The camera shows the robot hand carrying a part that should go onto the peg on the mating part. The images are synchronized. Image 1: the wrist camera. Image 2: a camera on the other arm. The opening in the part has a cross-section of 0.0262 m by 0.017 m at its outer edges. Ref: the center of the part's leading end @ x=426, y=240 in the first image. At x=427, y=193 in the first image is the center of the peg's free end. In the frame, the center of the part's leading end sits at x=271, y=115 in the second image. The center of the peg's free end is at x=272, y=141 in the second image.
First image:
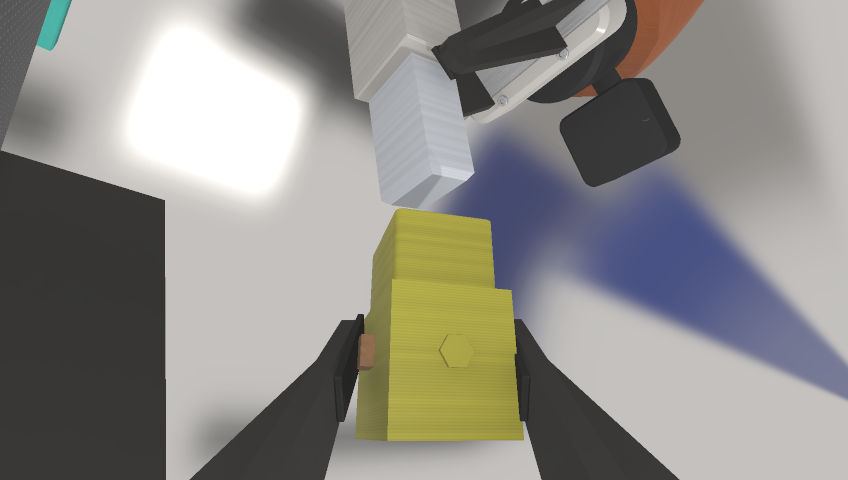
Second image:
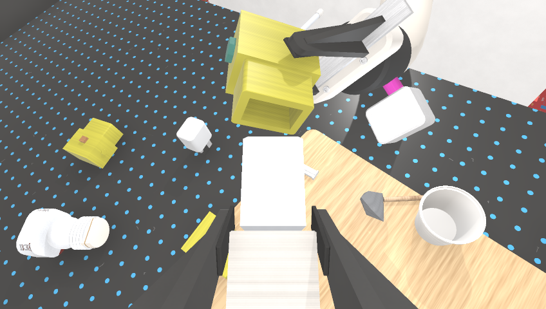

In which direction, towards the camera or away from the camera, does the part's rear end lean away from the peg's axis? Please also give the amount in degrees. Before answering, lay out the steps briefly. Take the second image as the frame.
Leading end at x=271, y=115
50 mm back along its center line: x=271, y=45
If it were straight, that would be at x=271, y=32
The difference has a component of 11.4 px away from the camera
At about 1.29 px/mm, that's 11.4 / 1.29 = 8.8 mm
Its rear end leans asin(8.8 / 50) = 10° that way, so its leading end points towards the camera
=> 10 degrees away

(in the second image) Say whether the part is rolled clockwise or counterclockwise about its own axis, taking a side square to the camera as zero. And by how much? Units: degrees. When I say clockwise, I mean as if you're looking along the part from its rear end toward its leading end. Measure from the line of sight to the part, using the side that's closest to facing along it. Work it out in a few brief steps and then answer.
Across its leading end, its midline runs from x=236, y=107 to x=304, y=122
Square to the camera, that would run from x=235, y=115 to x=307, y=115
So it's rolled about 19° counterclockwise
=> 19 degrees counterclockwise

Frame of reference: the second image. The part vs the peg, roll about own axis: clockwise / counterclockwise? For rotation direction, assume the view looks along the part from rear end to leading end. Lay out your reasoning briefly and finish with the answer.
Across its leading end, its midline runs from x=236, y=107 to x=304, y=122
Matched to the peg, that would run from x=235, y=115 to x=307, y=115
So it's rolled about 19° counterclockwise
=> counterclockwise

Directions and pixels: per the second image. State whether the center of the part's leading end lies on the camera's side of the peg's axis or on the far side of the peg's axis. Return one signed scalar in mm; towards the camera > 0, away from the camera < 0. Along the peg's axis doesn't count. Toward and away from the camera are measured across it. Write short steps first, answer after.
The second image: leading end at x=271, y=115, peg at x=272, y=141
The first image: leading end at x=426, y=240, peg at x=427, y=193
Let g be the gap along the axis, d the offset away from the second image's camera, and s the offset to the right in the second image
s ≈ -0.8 mm
In the second image it looks 12.8 mm out along the axis: 0.93 g - 0.38 d = 12.8
In the first image it looks -2.3 mm across the axis (right is positive): -0.77 d + 0.64 s = -2.3
Solving: g = 14.7 mm, d = 2.3 mm
=> -2.3

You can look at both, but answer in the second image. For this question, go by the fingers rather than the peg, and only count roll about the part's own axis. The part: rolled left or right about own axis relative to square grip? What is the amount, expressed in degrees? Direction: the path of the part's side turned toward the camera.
17 degrees left
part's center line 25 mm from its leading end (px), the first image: x=426, y=327
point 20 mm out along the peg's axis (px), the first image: x=437, y=257
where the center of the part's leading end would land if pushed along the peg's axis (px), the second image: x=271, y=143
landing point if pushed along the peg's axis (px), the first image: x=419, y=193

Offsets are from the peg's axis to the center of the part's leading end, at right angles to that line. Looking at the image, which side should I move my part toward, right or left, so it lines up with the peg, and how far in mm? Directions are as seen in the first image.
Right, 2.3 mm

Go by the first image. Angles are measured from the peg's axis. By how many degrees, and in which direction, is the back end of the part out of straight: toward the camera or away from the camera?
6°, toward the camera
